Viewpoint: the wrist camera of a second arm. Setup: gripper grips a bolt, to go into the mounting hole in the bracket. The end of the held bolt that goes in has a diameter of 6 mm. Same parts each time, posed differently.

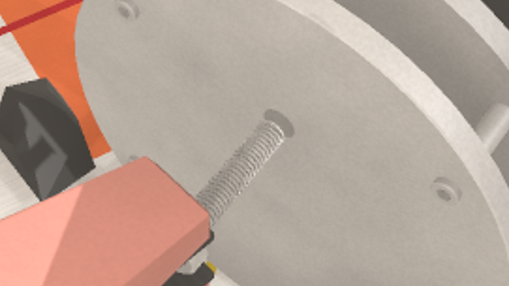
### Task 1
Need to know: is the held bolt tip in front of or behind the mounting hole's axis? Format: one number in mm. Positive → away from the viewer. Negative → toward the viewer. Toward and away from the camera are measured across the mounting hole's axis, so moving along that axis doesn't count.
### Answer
0.0
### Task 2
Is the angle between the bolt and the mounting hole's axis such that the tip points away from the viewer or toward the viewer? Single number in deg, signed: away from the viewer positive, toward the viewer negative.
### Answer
0

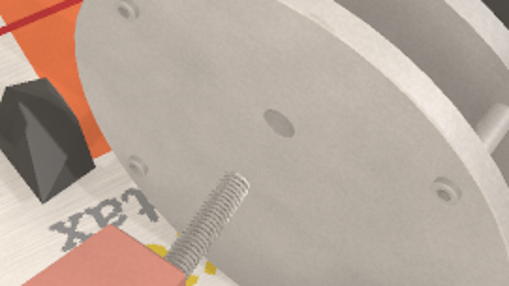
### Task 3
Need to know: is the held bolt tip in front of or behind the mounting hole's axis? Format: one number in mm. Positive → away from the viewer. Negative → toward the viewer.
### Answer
+3.2

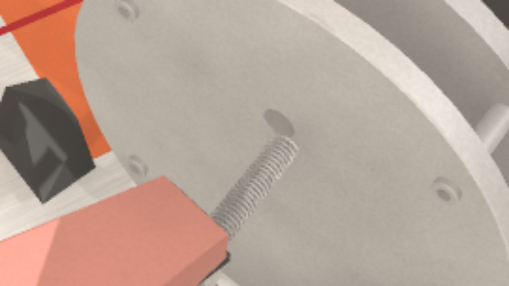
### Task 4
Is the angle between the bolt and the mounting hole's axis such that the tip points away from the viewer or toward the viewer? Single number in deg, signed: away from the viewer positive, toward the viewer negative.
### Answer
-4

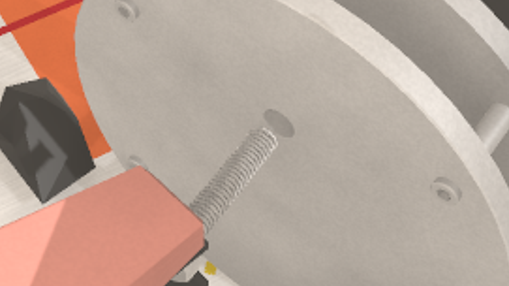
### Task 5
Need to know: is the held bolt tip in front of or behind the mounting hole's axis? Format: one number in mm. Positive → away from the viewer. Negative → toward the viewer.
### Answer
+1.7
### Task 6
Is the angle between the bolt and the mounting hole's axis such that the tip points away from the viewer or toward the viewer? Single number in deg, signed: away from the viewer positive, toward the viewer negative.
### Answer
-1

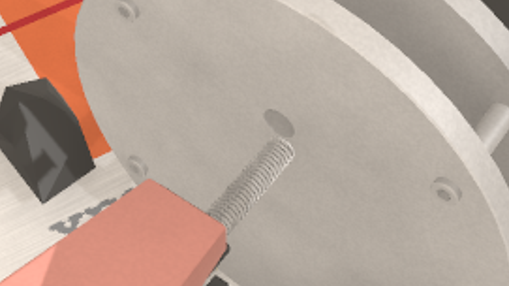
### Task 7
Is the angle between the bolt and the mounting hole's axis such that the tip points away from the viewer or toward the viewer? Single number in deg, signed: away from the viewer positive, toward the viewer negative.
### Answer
0

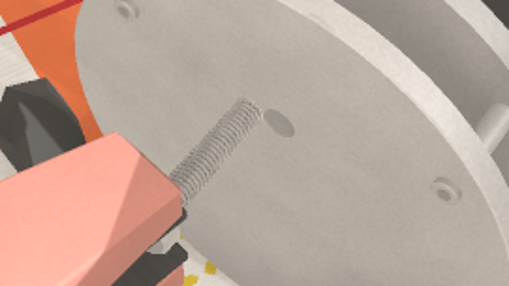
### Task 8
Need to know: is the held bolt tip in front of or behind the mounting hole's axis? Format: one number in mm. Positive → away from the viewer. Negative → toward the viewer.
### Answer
-9.2
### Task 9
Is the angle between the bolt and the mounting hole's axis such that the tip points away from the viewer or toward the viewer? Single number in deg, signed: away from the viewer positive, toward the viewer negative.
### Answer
0

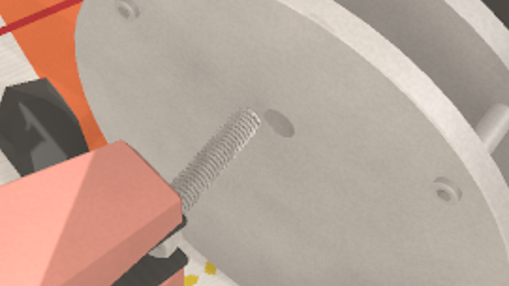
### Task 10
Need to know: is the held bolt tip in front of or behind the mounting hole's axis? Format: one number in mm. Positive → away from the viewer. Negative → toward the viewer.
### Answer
+2.2
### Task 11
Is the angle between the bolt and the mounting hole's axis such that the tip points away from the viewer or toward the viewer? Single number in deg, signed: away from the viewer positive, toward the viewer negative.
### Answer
0

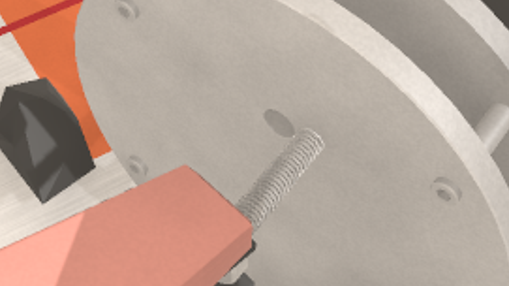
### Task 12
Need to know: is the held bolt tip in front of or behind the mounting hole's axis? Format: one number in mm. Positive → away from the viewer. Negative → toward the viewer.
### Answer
-4.5
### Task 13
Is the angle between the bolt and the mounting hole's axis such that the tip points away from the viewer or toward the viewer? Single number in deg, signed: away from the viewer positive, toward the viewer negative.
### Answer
0
